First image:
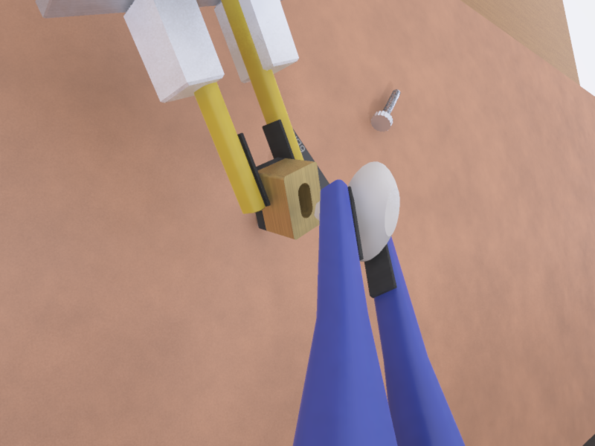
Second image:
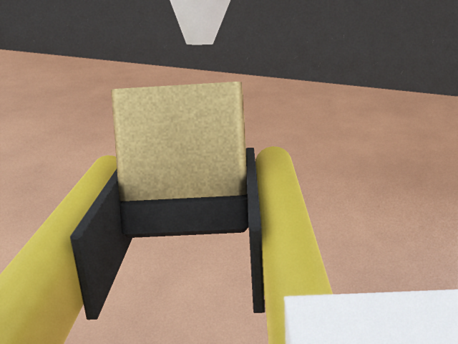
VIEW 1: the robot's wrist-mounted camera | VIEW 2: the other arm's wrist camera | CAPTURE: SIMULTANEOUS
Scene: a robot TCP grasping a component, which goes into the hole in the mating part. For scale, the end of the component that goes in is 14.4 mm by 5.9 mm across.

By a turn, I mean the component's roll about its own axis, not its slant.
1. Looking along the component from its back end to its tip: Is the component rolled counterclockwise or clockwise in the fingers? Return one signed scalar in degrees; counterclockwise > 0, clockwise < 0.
22

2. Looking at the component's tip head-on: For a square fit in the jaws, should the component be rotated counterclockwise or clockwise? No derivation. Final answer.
Counterclockwise

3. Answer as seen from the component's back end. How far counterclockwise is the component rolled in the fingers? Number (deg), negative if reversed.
22

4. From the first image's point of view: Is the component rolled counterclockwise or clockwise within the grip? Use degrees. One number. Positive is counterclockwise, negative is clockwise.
22
